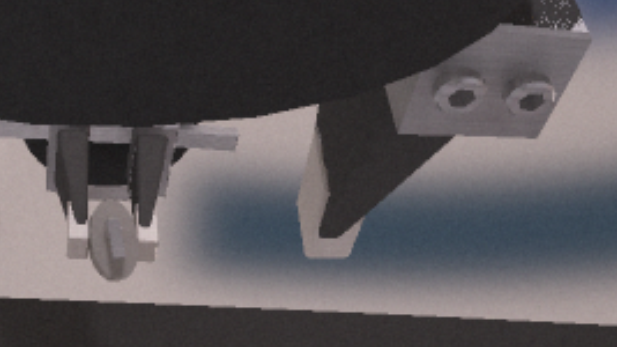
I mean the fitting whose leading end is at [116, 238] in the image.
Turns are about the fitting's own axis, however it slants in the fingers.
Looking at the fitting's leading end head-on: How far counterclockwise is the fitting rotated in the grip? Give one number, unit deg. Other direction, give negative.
12

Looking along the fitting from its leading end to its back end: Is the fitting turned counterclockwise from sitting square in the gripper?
yes

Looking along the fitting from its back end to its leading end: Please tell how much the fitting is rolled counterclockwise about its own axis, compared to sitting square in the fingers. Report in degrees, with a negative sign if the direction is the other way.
-12
